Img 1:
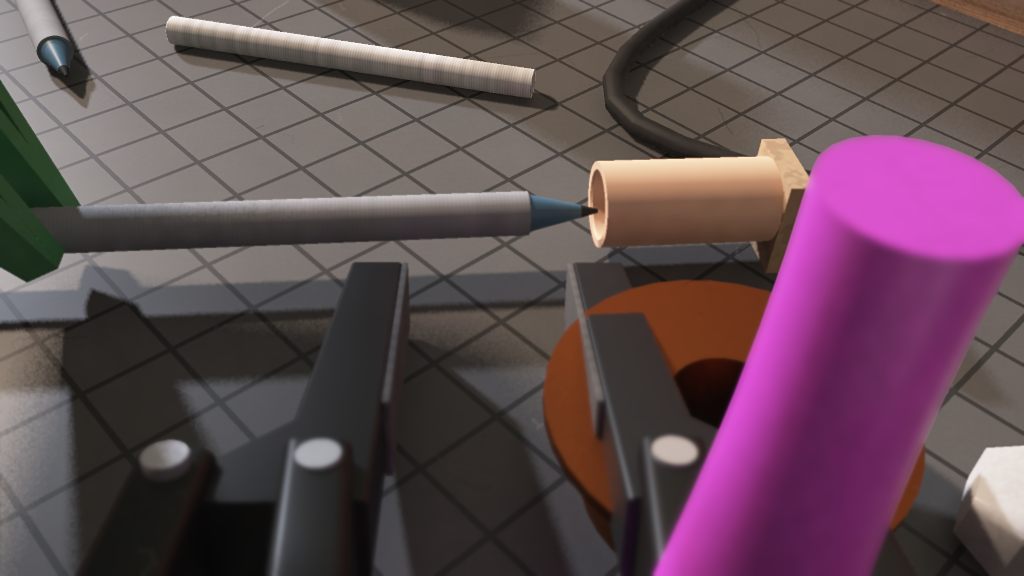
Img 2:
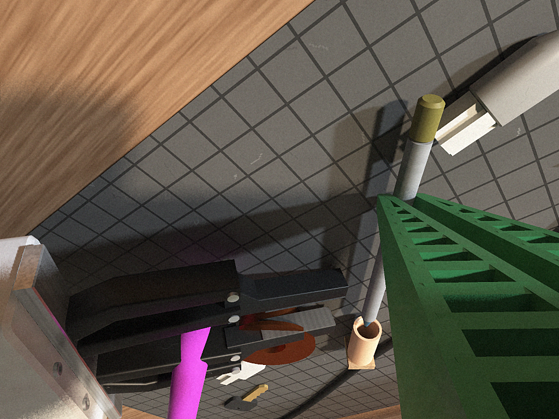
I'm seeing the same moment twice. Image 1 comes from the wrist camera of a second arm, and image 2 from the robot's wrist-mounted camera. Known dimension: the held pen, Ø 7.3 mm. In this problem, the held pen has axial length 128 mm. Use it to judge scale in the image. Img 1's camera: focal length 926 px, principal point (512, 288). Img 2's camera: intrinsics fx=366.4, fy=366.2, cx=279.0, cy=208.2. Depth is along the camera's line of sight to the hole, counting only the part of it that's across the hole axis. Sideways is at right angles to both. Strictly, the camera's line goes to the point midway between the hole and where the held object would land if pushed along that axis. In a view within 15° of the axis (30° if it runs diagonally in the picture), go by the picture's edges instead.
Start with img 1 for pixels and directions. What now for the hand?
It's lined up and straight, so push it straight in.
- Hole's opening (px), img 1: (597, 204)
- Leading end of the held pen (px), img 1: (597, 210)
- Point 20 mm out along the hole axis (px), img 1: (479, 208)
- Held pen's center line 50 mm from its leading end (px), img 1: (293, 221)
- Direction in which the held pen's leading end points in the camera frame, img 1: [0.99, -0.05, 0.12]
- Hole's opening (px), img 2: (367, 328)
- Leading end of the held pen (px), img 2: (365, 327)
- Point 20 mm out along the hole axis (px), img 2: (373, 307)
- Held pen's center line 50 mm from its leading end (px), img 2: (382, 269)
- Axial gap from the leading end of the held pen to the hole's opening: 0.0002 m
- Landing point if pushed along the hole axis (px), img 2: (365, 327)
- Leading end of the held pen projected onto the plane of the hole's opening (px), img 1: (598, 210)
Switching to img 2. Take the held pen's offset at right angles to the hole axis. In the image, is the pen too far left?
Yes
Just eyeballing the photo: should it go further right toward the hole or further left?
It should go further right.
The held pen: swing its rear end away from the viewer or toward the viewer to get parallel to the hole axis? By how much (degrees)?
0°
